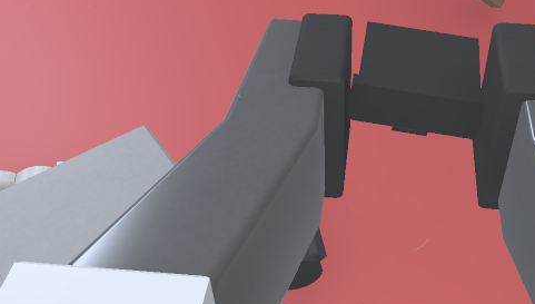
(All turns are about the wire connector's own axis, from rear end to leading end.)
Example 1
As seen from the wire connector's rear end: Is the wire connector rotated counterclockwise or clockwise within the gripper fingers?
Clockwise
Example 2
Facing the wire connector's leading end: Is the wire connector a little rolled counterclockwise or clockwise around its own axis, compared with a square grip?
Counterclockwise
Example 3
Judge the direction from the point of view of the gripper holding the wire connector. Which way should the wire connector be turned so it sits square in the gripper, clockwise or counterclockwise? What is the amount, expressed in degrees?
Counterclockwise, 5.8 degrees
